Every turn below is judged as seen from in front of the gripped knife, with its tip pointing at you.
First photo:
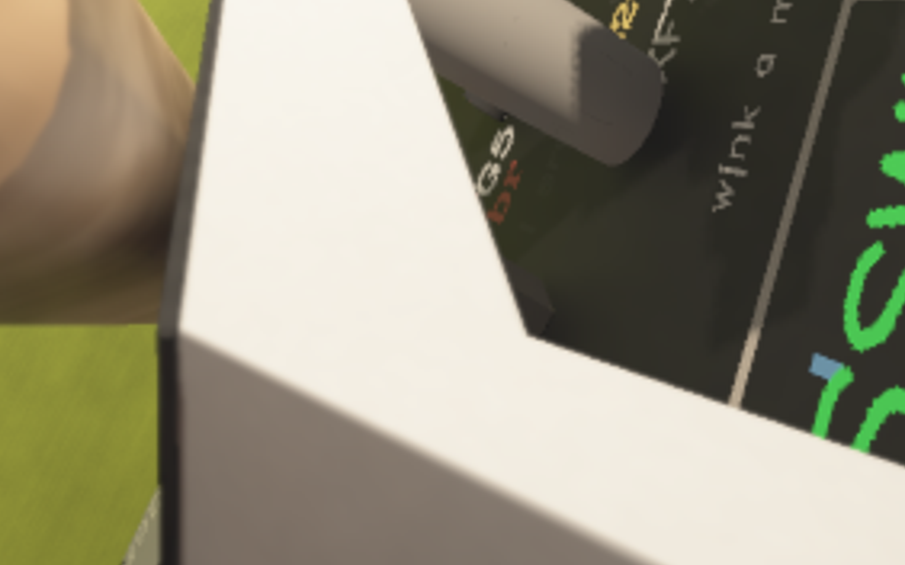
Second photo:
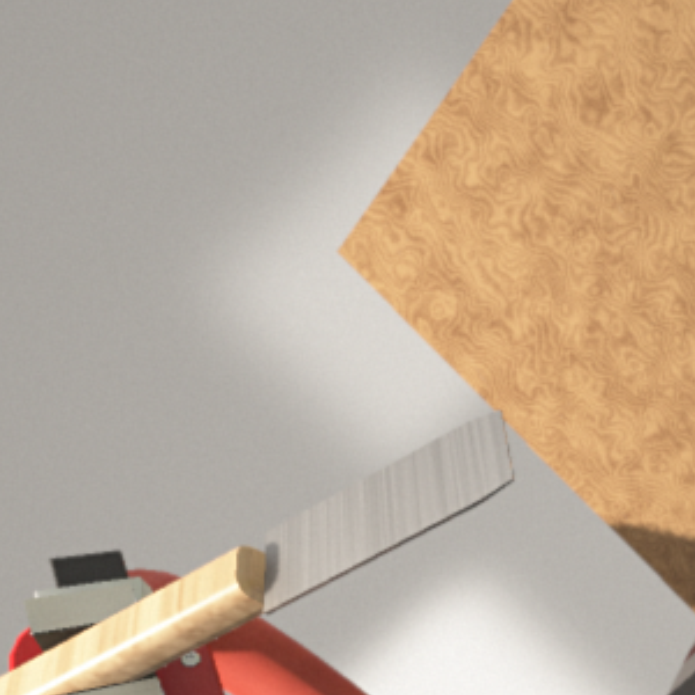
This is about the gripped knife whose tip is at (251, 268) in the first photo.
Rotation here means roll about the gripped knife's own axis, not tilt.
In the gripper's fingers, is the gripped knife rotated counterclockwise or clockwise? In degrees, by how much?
Clockwise, 17°
